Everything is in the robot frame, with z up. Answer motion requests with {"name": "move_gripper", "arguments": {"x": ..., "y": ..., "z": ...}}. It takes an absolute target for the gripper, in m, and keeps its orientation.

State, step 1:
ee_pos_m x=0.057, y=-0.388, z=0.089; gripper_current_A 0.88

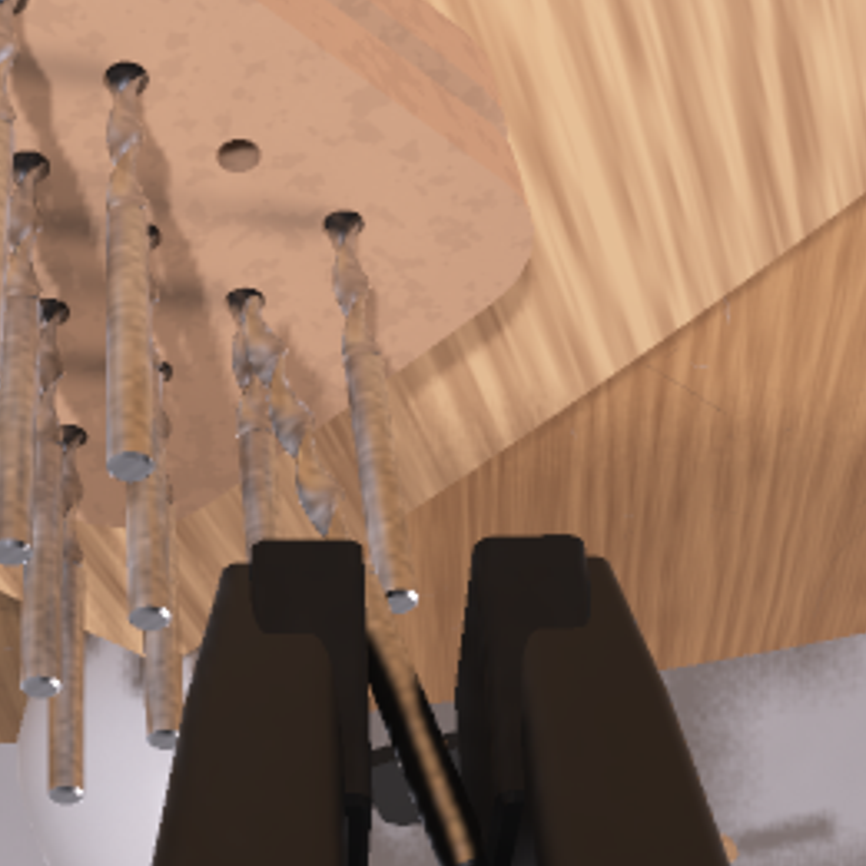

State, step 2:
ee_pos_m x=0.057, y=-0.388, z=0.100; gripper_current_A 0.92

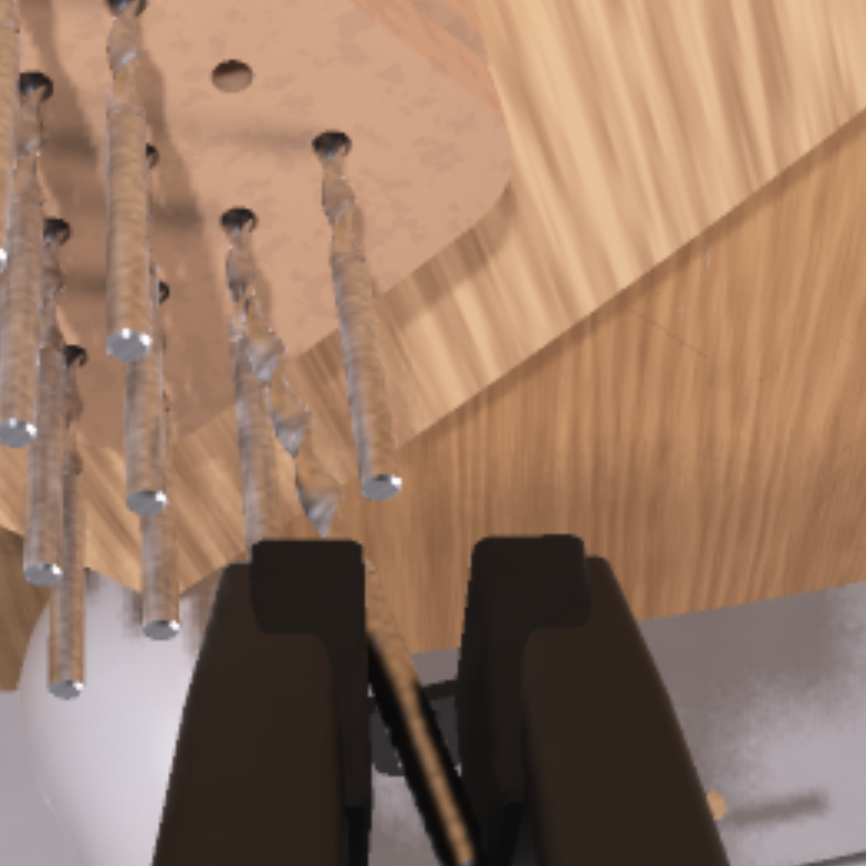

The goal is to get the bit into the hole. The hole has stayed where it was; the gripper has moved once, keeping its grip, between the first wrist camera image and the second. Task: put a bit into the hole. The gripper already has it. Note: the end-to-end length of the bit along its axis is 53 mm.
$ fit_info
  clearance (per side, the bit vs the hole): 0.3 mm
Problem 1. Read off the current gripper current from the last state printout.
0.92 A
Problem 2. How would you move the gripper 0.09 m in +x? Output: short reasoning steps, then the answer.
Now at x=0.057, y=-0.388, z=0.100
Move by x=0.090, y=0.000, z=0.000
x: 0.057 + 0.090 = 0.147
y: -0.388 + 0.000 = -0.388
z: 0.100 + 0.000 = 0.100
Answer: {"name": "move_gripper", "arguments": {"x": 0.147, "y": -0.388, "z": 0.100}}
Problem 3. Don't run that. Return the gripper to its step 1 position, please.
{"name": "move_gripper", "arguments": {"x": 0.057, "y": -0.388, "z": 0.089}}
